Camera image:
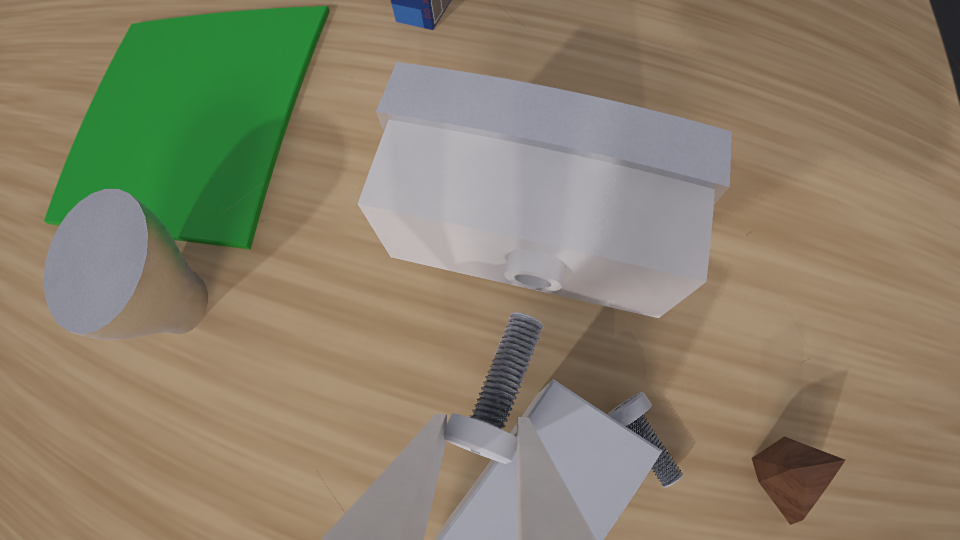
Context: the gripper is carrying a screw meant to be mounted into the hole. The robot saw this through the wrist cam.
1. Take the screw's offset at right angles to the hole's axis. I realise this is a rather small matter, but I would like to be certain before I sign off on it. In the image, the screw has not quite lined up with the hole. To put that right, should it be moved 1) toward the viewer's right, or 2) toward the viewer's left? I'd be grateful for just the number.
2
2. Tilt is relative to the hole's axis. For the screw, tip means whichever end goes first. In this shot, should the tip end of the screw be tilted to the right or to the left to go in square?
It should be tilted to the left.
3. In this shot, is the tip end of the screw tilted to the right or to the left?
It's tilted to the right.
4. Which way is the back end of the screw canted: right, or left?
It's canted left.
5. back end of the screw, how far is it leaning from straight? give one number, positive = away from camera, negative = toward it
-6°
